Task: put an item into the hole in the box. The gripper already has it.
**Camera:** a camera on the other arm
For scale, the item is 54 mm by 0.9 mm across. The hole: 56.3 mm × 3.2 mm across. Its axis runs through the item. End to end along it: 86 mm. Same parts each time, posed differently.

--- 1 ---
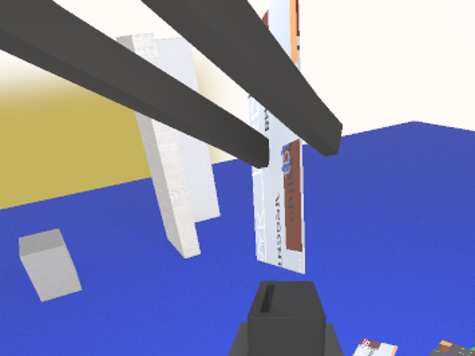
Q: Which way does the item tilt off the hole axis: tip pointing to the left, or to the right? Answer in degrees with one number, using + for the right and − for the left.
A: 3
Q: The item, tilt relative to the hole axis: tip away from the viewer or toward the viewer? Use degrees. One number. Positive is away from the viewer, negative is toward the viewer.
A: -1
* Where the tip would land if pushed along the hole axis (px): [277, 297]

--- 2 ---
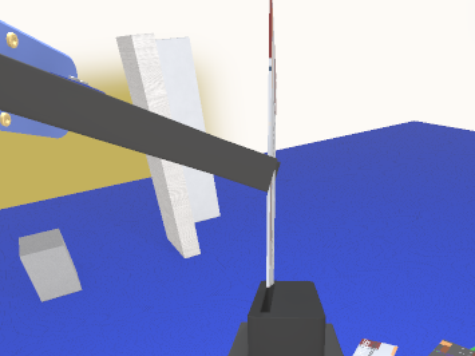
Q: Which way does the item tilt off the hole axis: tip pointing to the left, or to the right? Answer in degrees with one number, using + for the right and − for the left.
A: -1
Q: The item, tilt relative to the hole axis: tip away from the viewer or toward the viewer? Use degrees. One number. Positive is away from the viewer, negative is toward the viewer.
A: -9
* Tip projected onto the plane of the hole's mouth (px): [270, 299]

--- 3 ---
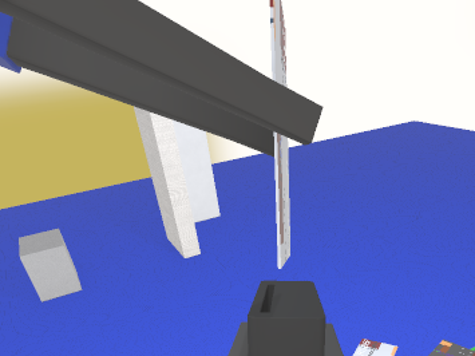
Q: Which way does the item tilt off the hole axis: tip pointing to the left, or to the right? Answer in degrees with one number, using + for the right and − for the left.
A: 2
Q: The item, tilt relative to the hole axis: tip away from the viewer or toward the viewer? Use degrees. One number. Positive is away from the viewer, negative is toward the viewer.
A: -2
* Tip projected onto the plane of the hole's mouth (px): [284, 302]

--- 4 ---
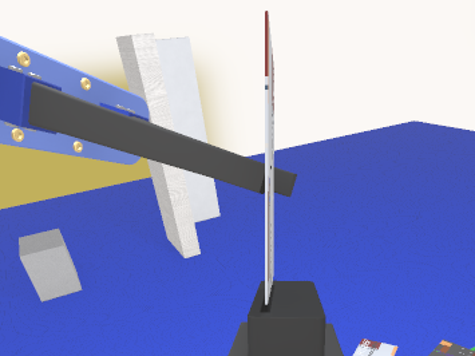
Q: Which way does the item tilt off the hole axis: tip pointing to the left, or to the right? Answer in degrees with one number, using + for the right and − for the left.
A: 0
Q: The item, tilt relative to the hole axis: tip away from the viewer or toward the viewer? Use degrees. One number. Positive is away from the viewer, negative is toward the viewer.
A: 0
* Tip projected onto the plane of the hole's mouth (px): [269, 296]

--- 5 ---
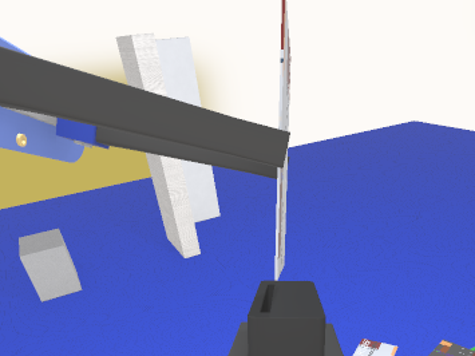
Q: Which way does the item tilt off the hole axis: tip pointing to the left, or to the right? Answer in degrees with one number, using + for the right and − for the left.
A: -1
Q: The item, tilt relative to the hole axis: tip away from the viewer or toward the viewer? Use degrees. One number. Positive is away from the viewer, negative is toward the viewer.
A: -2
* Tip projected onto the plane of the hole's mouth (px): [280, 295]

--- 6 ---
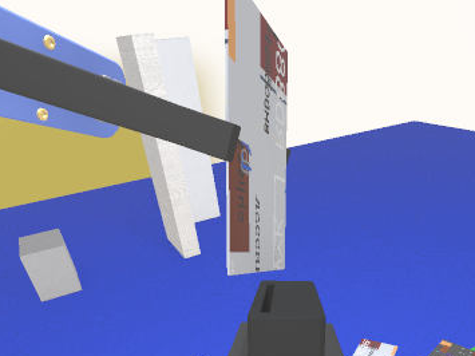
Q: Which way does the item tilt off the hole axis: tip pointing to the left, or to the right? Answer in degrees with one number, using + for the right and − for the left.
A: 0
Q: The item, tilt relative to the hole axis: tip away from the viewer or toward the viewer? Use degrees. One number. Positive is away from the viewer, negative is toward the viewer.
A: -5
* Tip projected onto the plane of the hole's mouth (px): [260, 301]

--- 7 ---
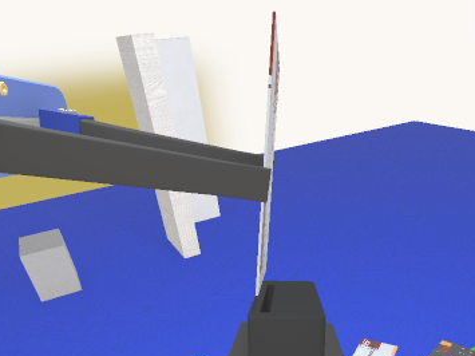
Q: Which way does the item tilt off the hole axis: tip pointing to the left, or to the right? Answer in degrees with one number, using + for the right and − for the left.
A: -4
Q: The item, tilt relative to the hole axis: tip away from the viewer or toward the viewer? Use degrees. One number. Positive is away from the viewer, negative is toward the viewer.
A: 2
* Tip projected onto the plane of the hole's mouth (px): [261, 293]
